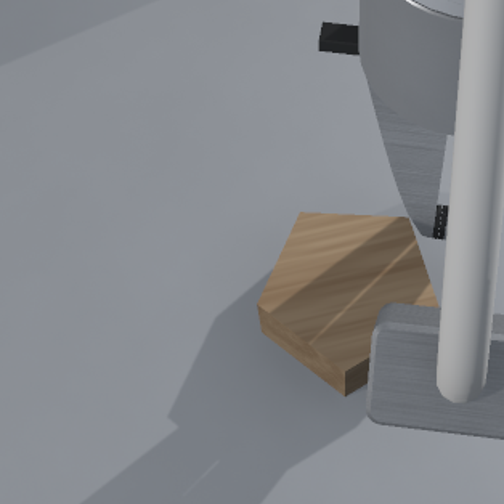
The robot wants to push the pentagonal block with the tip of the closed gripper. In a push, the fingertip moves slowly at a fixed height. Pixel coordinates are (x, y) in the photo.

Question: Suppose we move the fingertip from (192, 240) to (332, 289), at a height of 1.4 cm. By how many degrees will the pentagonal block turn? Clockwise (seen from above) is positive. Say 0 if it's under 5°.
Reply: 0
